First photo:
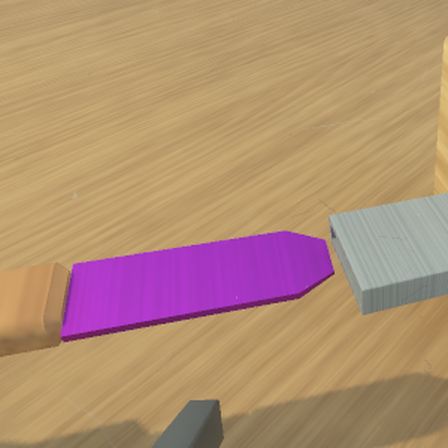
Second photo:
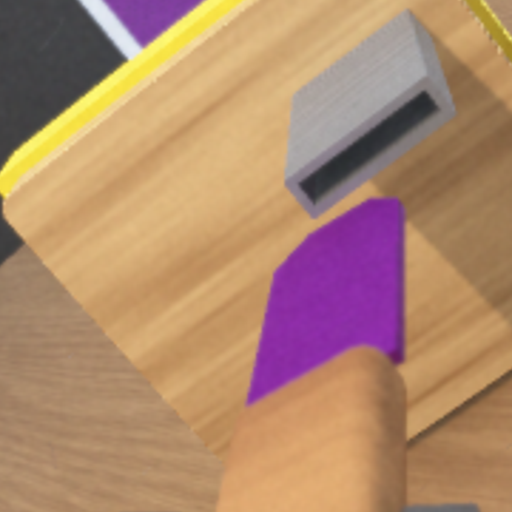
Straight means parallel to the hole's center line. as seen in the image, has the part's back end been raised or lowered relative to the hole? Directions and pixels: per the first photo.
it's been raised.
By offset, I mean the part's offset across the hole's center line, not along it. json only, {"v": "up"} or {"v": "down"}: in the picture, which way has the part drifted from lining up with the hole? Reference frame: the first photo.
{"v": "up"}
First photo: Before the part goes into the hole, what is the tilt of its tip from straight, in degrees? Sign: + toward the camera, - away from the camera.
+3°
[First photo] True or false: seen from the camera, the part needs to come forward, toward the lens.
True
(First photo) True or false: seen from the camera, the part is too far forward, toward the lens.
False
